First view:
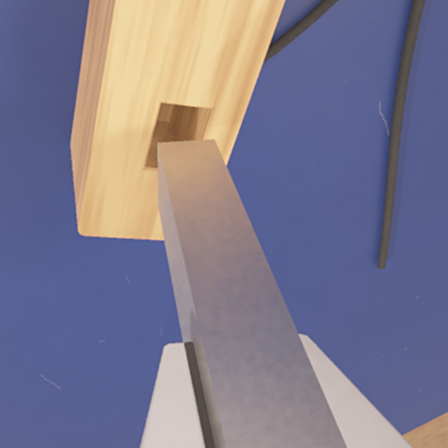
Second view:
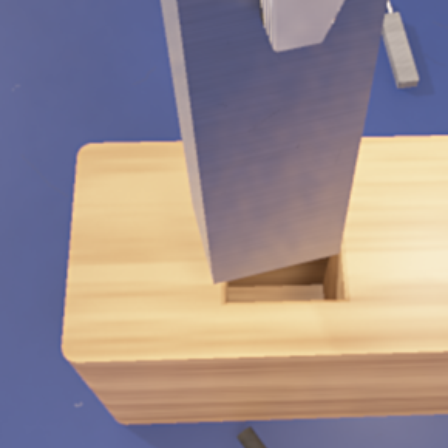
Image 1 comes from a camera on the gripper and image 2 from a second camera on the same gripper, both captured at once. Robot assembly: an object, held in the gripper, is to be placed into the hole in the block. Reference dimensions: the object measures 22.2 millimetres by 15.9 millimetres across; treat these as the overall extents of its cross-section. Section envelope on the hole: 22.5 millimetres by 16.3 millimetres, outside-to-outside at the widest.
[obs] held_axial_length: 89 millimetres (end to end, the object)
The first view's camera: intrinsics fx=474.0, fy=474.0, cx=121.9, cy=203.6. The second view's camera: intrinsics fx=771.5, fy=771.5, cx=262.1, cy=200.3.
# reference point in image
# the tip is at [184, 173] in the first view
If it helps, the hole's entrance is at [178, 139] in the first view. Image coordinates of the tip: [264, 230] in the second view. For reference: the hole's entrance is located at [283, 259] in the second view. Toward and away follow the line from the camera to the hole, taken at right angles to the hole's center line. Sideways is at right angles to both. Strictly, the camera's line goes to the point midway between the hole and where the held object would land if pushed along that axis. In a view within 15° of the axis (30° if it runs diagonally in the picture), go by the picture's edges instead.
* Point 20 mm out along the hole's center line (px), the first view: [194, 174]
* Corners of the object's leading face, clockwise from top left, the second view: [197, 210], [309, 183], [333, 252], [217, 281]

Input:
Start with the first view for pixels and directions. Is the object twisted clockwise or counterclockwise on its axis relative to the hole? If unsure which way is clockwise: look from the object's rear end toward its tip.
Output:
Counterclockwise

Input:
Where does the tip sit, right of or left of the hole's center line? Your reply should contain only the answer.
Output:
Left

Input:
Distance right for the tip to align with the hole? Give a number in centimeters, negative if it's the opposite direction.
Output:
+0.2

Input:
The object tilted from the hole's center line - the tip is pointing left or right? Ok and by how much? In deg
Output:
4° right
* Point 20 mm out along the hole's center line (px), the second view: [288, 214]
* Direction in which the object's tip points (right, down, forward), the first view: [-0.05, -0.59, 0.80]
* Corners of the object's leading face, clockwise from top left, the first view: [160, 143], [211, 140], [207, 199], [160, 203]
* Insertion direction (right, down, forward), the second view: [-0.02, 0.44, 0.90]
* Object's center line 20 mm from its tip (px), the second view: [265, 167]
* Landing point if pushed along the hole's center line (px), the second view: [263, 259]
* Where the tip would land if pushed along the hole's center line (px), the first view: [174, 150]

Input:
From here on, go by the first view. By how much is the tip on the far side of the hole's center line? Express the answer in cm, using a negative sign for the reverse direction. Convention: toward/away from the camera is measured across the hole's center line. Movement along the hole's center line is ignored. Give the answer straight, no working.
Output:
+0.3
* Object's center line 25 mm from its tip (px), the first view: [200, 226]

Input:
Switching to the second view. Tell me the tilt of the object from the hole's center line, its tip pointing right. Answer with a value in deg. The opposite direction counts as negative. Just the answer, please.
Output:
+1

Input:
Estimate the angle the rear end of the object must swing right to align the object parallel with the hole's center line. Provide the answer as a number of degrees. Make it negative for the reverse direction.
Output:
+1

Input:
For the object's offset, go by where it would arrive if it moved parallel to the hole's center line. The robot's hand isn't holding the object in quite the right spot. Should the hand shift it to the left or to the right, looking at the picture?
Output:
It should shift it to the right.
